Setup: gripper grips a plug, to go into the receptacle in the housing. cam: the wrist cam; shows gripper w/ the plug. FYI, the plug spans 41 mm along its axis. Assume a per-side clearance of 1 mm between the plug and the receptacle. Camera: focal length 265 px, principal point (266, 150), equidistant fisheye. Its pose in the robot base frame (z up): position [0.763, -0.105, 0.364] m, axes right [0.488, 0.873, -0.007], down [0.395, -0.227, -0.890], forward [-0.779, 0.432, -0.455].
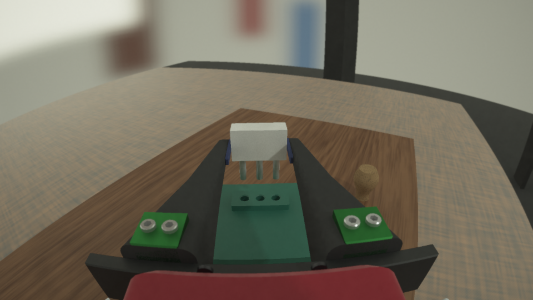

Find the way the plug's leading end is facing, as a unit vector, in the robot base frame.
[0.00, 0.00, -1.00]
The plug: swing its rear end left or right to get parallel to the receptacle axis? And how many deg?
0°
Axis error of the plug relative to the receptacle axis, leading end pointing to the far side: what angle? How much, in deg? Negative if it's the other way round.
0
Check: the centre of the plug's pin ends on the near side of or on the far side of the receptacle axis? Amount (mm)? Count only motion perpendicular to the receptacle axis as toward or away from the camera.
0.0 mm
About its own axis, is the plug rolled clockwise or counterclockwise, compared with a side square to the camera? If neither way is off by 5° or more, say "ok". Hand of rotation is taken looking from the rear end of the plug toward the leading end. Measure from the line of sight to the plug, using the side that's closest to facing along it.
ok
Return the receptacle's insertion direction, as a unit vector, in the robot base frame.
[0.00, 0.00, -1.00]
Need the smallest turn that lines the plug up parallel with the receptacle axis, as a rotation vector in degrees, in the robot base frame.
[0, 0, 0]
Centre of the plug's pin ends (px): (259, 178)
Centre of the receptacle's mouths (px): (260, 197)
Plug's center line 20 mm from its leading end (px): (259, 154)
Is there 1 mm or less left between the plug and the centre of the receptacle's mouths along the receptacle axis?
No
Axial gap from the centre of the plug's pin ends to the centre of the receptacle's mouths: 18.0 mm
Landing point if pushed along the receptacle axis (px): (260, 197)
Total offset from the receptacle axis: 0.0 mm
